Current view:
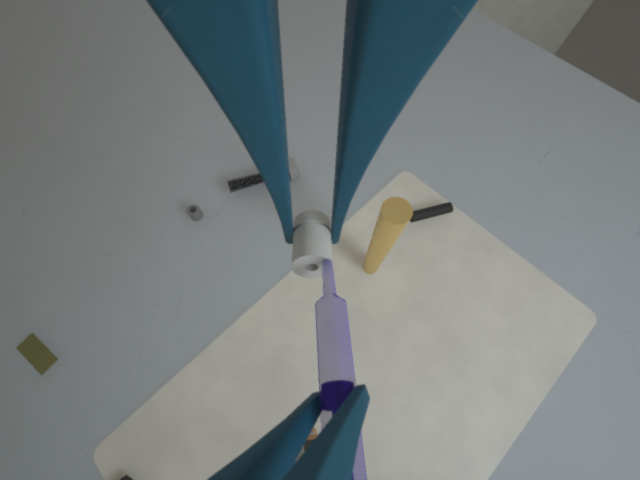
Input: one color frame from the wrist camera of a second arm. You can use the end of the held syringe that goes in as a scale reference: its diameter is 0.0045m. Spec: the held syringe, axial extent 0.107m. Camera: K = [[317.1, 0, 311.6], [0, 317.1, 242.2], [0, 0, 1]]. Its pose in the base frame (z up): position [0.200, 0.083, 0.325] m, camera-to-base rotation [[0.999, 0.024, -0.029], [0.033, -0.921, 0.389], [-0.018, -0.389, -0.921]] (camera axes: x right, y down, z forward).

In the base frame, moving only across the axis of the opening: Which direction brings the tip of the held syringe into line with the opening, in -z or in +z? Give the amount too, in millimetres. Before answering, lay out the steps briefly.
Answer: Move right ≈ -5.6 mm, along [1.00, 0.04, 0.01]
Move away from the camera ≈ 4.4 mm, along [0.02, -0.28, -0.96]
z: -5.6 × 0.01 + 4.4 × -0.96 = -4.3 mm
Answer: -z, 4.3 mm
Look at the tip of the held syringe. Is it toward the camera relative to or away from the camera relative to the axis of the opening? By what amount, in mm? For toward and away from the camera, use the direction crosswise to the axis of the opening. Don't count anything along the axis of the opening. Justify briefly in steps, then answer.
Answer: Tip at [327, 261], opening at [312, 267]
Gap along the axis ≈ 0.4 mm
Pushed straight in, it lands at [327, 260]
Its miss has a component of 6.8 px toward the camera
Scale that way ≈ 1.55 px/mm
Offset = 6.8 / 1.55 = 4.4 mm
Answer: Toward, 4.4 mm
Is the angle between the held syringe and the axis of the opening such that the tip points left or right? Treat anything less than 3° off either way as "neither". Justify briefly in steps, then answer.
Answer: Tip at [327, 261]
30 mm back along its center line: [333, 342]
If it were straight, that would be at [329, 341]
The difference has a component of 4.0 px right
At about 3.28 px/mm, that's 4.0 / 3.28 = 1.2 mm
Its rear end leans asin(1.2 / 30) = 2° that way, so its tip points left
Answer: neither
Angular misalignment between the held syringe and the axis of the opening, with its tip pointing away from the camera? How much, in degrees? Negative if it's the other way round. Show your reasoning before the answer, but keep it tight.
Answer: Tip at [327, 261]
30 mm back along its center line: [333, 342]
If it were straight, that would be at [329, 341]
The difference has a component of 0.7 px away from the camera
At about 1.26 px/mm, that's 0.7 / 1.26 = 0.6 mm
Its rear end leans asin(0.6 / 30) = 1° that way, so its tip points toward the camera
Answer: -1
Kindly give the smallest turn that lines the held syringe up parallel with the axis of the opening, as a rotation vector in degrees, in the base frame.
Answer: [-1, -1, -2]
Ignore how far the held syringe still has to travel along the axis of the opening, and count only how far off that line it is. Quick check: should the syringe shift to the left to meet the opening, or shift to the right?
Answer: It should shift to the left.
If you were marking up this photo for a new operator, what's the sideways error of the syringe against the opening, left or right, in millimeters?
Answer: Right, 5.6 mm
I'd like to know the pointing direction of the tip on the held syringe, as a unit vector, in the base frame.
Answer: [-0.08, 0.96, -0.26]
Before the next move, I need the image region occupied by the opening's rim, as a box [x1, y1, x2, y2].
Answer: [305, 263, 318, 270]
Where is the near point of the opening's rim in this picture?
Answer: [311, 263]
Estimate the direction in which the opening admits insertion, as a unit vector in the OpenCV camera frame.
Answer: [0.00, -0.78, 0.63]
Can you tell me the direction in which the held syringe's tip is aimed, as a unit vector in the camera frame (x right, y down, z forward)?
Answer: [-0.04, -0.79, 0.61]
